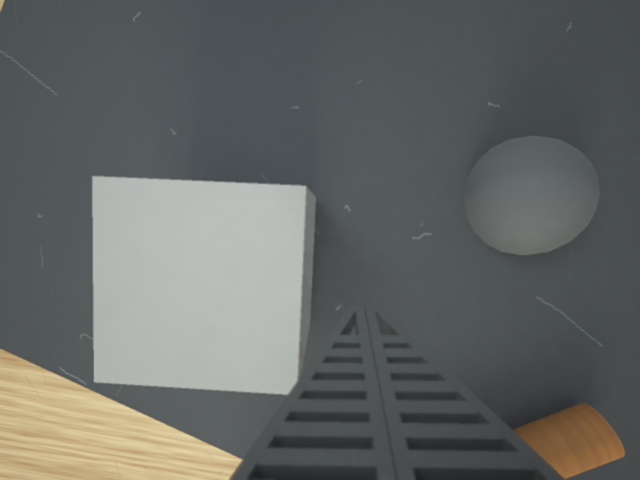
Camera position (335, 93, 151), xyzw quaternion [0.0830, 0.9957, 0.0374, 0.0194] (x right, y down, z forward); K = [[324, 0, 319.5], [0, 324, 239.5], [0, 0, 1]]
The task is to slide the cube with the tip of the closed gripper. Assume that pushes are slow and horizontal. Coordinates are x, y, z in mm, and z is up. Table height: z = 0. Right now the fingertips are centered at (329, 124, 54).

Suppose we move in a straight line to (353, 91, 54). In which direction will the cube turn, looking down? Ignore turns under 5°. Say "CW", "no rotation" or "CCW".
CCW
